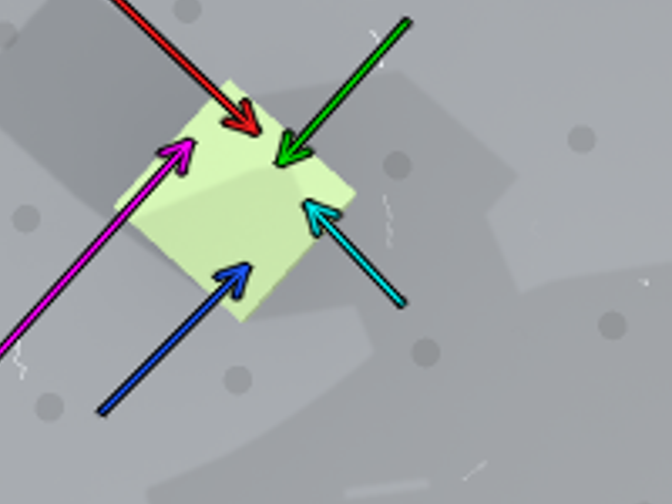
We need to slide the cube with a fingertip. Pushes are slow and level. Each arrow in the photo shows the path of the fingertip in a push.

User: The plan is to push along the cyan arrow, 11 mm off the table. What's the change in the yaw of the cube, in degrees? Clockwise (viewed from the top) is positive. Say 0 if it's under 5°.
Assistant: -35
